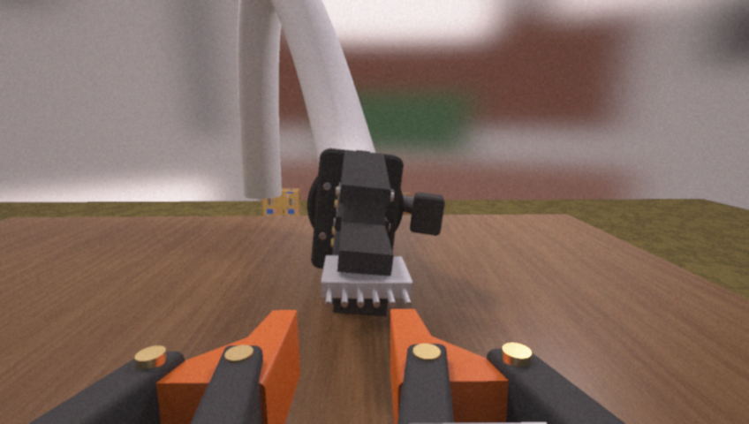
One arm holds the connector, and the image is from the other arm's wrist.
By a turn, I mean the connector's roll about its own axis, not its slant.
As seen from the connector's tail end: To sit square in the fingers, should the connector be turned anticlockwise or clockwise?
anticlockwise
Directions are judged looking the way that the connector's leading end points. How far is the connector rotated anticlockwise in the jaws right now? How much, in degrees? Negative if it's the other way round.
-4
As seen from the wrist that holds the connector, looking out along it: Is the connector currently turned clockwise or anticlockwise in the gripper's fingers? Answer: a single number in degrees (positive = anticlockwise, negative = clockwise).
-4
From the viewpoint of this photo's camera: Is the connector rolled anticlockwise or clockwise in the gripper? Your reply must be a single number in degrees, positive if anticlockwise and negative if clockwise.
4
